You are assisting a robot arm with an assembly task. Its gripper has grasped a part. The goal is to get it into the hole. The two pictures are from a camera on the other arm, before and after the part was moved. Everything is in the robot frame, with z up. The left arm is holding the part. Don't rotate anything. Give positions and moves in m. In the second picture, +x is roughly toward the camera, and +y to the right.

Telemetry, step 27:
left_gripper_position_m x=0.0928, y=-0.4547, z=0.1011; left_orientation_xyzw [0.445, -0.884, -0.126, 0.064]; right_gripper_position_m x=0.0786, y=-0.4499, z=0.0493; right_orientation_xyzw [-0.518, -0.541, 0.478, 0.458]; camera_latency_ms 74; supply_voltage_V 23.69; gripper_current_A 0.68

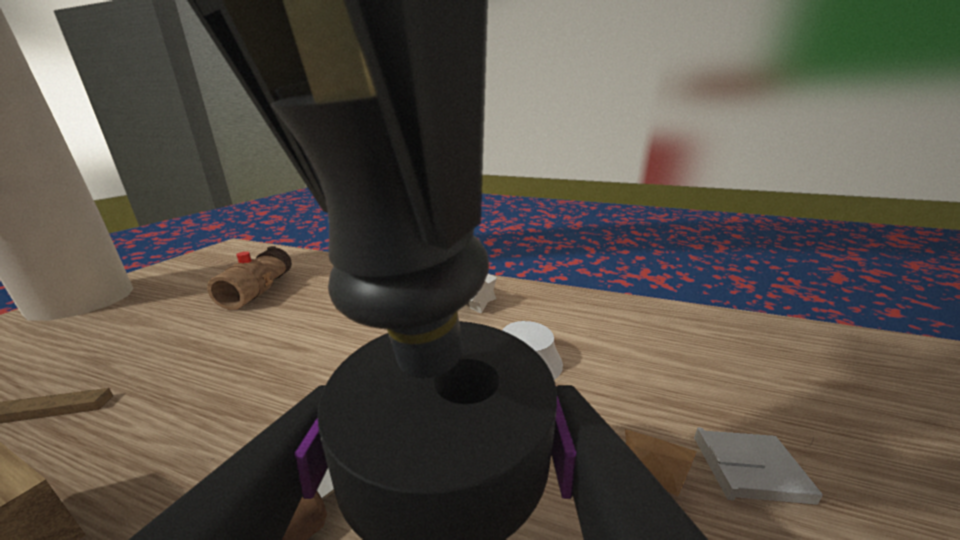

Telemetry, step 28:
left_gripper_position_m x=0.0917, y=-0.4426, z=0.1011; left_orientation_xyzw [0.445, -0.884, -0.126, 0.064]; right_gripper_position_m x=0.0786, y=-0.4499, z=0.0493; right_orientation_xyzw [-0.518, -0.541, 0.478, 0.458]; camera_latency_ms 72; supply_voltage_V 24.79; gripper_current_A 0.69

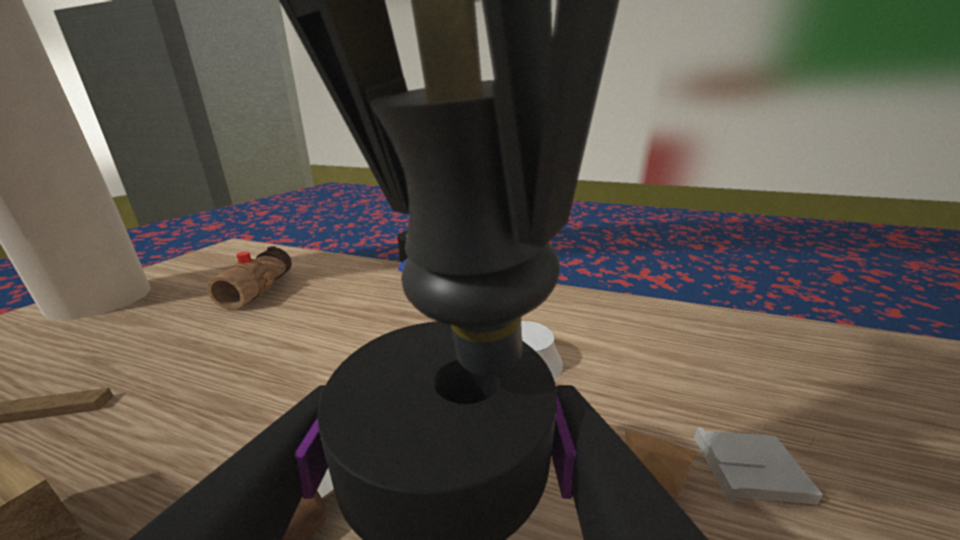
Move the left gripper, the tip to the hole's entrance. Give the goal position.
x=0.0920, y=-0.4475, z=0.0938

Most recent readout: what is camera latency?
72 ms
